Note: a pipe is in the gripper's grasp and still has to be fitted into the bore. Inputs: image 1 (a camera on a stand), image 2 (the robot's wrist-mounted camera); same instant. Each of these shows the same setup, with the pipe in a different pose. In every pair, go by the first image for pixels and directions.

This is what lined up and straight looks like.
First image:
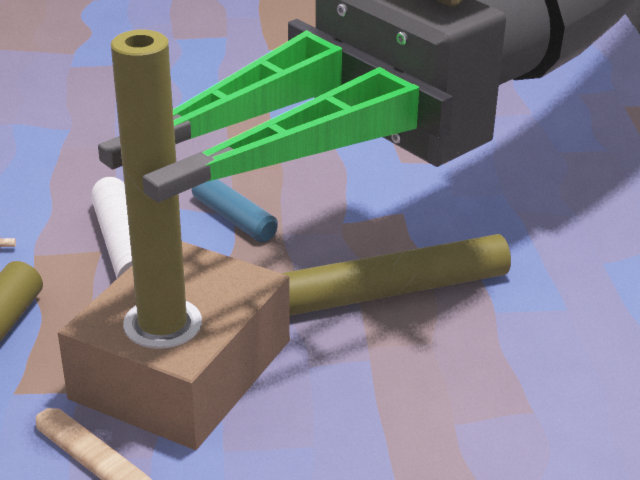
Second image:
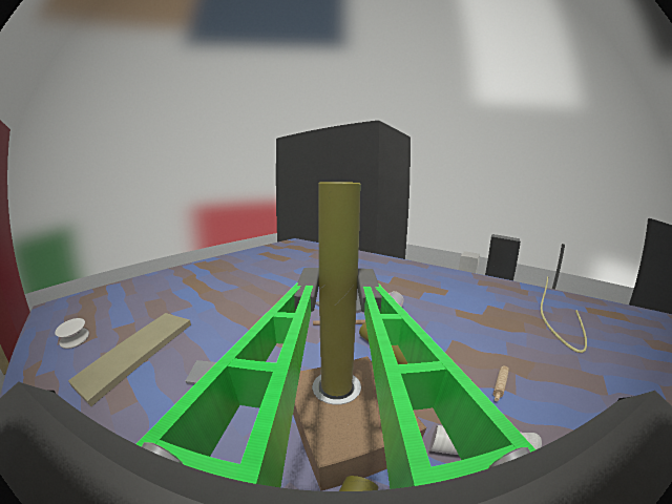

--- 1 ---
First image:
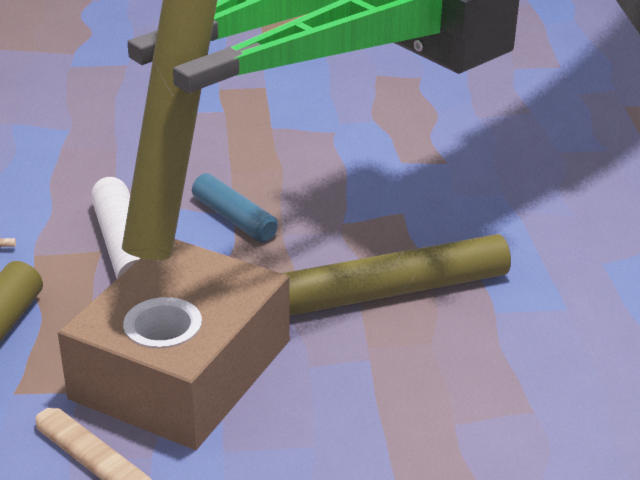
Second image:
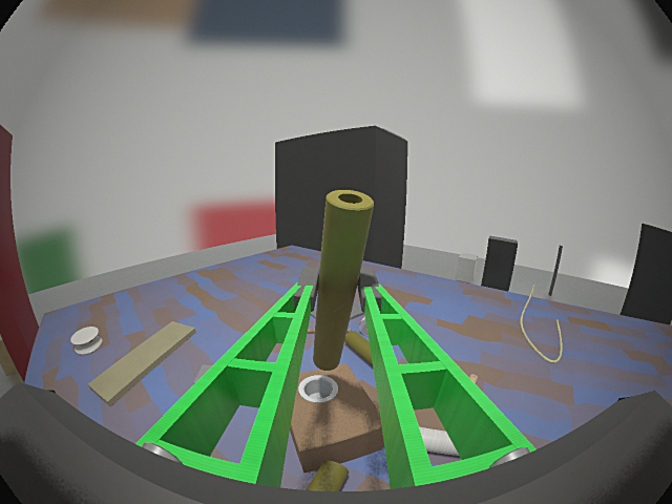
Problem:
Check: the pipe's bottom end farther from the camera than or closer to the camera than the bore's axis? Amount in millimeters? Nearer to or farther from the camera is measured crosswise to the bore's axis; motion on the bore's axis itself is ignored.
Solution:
5.5 mm farther

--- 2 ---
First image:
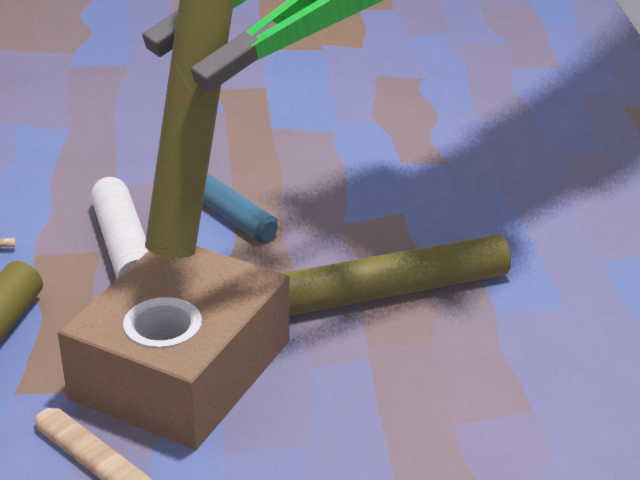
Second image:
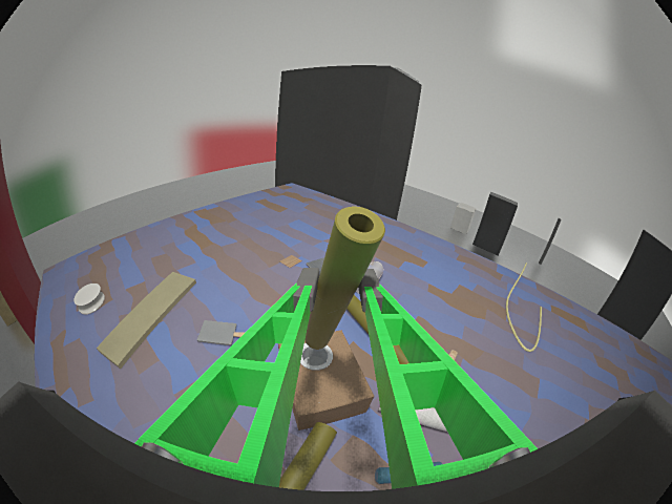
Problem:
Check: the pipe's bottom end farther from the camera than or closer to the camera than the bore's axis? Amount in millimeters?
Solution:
3.6 mm farther

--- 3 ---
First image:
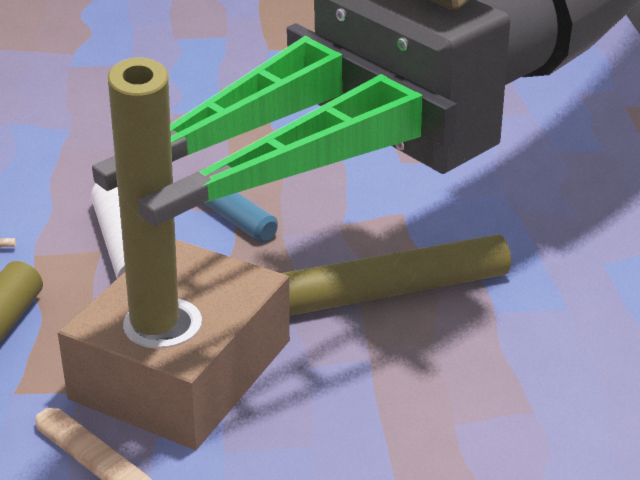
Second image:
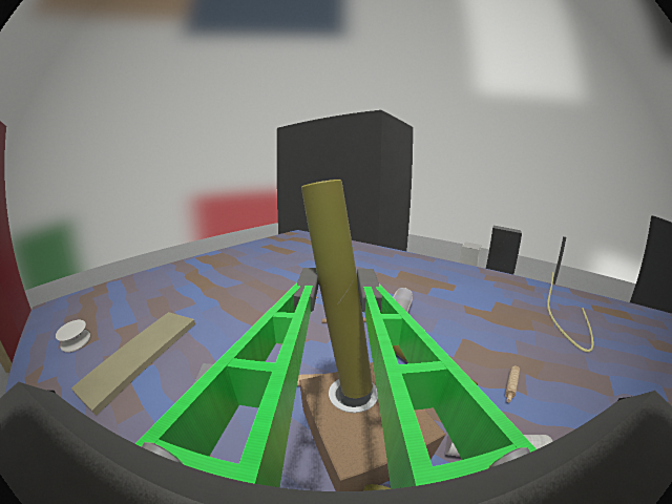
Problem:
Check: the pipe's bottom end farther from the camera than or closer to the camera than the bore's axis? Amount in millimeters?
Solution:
0.6 mm farther

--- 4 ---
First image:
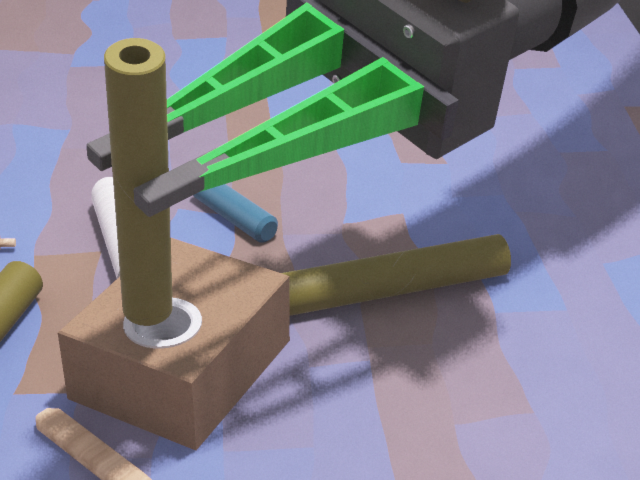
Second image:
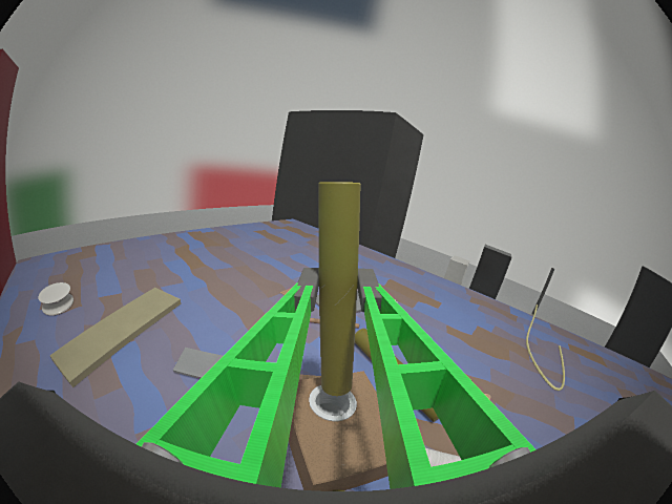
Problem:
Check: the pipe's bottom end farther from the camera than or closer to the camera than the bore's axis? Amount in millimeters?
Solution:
2.7 mm closer

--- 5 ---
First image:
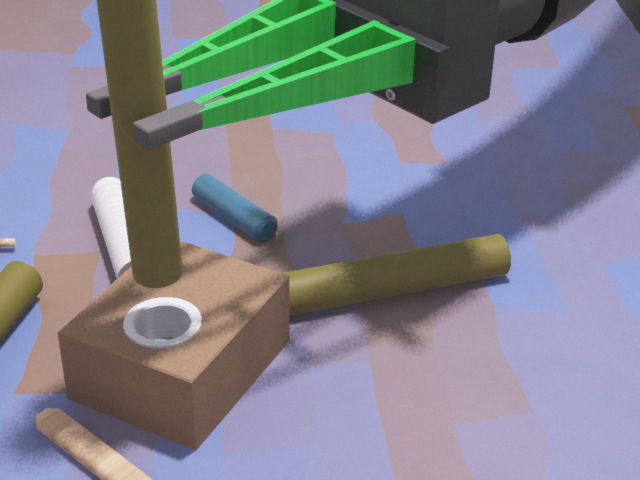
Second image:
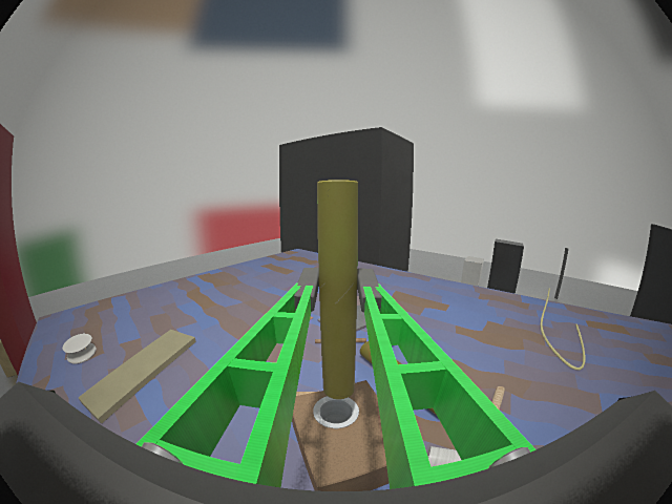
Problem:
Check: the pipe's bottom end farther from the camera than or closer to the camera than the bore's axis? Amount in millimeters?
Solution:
1.8 mm farther
